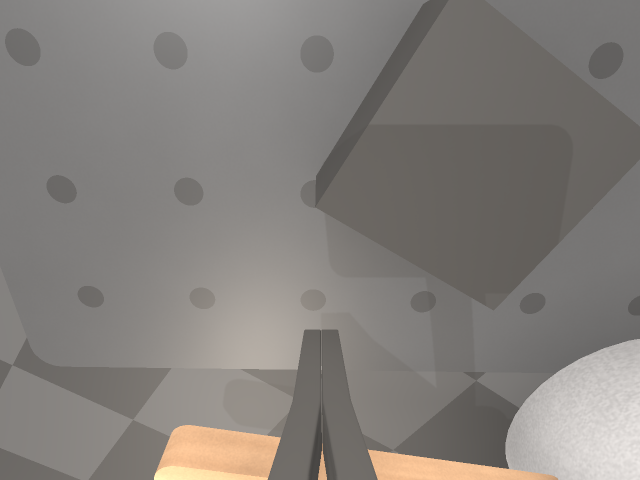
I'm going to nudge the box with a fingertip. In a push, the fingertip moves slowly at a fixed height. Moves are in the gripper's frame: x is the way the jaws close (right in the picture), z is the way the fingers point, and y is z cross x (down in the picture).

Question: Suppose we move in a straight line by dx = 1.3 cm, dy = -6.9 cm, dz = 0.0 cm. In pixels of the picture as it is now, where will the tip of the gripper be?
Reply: (367, 146)

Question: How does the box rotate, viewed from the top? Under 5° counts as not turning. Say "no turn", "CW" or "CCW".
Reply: CW
